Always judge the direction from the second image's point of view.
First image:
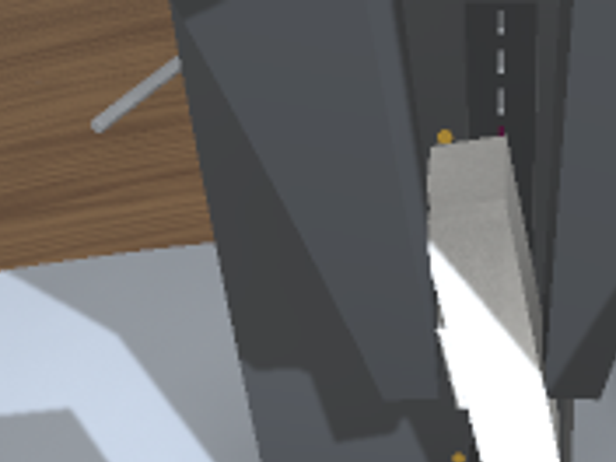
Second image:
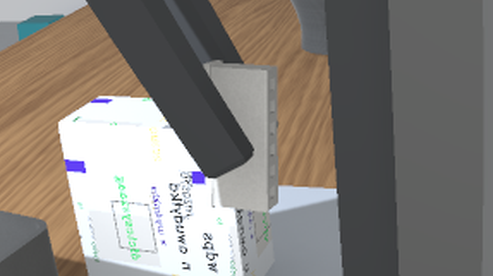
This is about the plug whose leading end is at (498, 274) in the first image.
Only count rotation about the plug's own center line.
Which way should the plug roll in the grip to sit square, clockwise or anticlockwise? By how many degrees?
Anticlockwise, 10°
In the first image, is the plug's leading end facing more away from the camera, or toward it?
Away
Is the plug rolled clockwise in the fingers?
Yes
